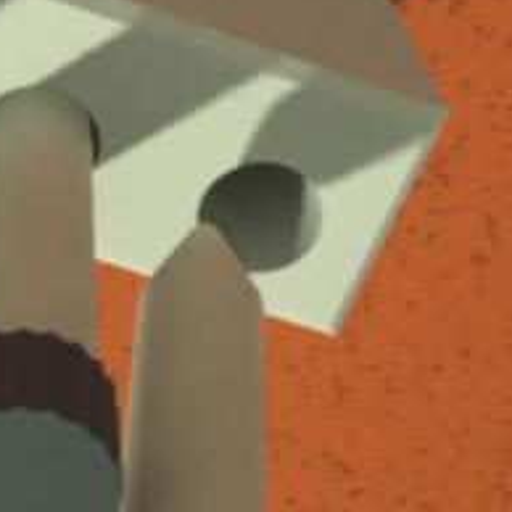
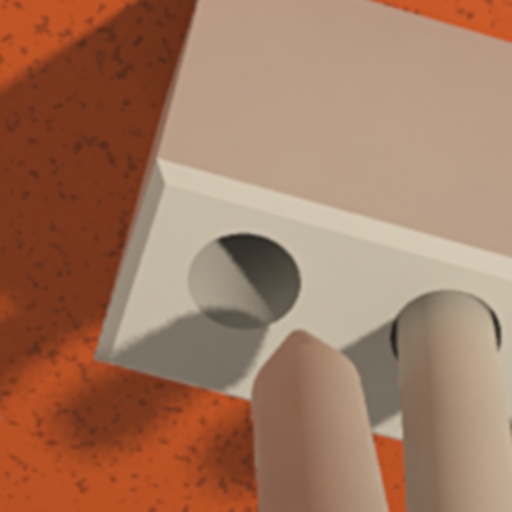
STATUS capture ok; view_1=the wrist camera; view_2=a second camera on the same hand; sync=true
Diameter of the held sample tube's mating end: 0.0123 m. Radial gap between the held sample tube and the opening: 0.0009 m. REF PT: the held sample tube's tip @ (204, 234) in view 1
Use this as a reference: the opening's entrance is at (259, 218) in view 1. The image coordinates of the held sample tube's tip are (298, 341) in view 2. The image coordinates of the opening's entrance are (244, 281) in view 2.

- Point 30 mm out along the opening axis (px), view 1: (301, 398)
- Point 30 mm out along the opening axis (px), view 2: (222, 461)
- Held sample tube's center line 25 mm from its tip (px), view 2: (317, 474)
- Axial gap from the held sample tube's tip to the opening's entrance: 7.8 mm
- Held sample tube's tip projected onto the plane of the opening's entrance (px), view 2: (301, 299)
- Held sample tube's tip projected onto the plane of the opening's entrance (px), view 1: (198, 195)
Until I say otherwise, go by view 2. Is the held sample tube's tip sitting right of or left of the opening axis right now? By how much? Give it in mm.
Right, 7.2 mm
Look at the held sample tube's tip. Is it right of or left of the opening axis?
Right
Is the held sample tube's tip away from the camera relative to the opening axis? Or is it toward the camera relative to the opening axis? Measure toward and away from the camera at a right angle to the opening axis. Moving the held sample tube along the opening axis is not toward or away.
Away
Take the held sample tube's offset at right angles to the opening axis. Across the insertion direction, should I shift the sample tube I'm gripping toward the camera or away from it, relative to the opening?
I should shift it toward the camera.
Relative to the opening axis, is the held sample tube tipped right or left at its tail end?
Right
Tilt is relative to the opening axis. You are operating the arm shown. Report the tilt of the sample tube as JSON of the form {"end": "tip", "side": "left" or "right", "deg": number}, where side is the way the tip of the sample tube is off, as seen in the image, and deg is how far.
{"end": "tip", "side": "left", "deg": 6}
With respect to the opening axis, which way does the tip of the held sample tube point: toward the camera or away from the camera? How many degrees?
Away, 8°
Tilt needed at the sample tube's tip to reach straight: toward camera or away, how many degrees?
Toward, 8°
